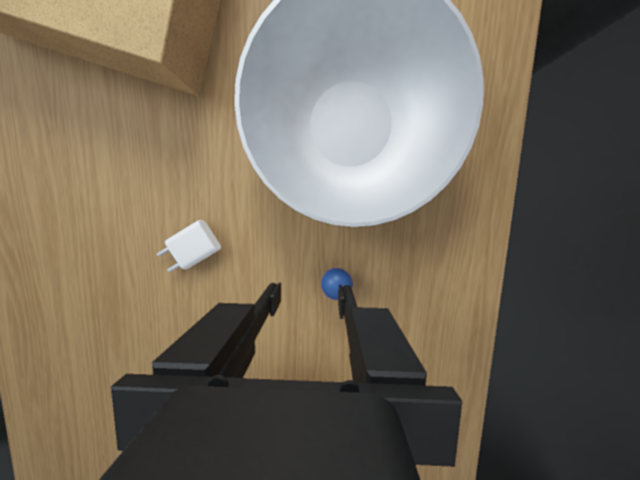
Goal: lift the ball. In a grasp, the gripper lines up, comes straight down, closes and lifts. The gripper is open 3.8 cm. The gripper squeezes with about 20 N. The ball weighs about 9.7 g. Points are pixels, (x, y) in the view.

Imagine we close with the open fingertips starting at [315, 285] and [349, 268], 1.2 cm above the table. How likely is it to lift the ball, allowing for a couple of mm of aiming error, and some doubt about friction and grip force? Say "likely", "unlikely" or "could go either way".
likely
